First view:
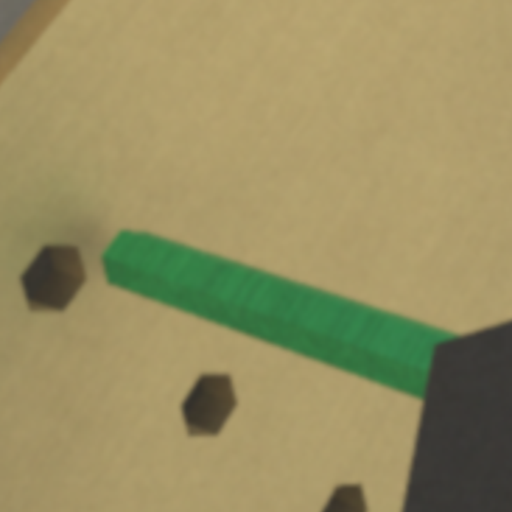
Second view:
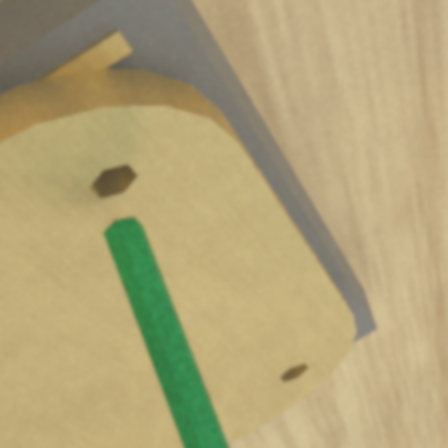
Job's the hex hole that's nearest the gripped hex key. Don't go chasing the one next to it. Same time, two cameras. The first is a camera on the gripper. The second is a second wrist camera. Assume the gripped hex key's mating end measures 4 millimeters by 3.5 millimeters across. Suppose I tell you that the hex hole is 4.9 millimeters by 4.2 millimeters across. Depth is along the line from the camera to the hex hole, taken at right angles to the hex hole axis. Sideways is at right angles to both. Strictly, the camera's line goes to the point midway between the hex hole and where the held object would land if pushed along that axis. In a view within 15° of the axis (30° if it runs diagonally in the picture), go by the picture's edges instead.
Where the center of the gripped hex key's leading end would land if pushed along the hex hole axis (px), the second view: (111, 206)
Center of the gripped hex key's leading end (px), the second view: (122, 226)
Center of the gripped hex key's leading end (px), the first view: (124, 256)
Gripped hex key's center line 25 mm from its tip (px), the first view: (386, 348)
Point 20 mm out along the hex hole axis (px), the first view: (232, 335)

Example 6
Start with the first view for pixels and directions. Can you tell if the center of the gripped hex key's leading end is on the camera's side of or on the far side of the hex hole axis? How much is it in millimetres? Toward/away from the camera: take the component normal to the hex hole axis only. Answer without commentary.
Far side, 2.7 mm

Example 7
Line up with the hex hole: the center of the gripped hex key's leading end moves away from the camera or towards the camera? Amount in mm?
Towards, 2.7 mm

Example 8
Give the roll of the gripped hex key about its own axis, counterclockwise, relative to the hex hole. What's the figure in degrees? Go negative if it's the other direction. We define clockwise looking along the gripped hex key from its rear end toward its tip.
-1
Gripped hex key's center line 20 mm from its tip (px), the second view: (192, 410)
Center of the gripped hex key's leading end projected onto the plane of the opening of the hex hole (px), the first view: (103, 250)

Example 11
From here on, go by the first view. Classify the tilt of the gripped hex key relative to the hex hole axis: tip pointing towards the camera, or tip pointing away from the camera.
Towards

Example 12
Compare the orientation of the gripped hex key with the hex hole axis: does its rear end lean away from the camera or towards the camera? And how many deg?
Away, 5 deg
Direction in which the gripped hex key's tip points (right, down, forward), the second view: [-0.36, -0.87, 0.32]
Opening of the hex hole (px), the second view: (113, 181)
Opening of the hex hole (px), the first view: (53, 278)
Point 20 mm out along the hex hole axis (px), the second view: (203, 356)

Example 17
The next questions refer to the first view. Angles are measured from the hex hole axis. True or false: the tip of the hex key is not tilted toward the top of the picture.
False

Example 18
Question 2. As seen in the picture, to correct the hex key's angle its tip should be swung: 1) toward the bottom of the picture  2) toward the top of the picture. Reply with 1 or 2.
1
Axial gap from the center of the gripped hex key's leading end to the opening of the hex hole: 2.5 mm
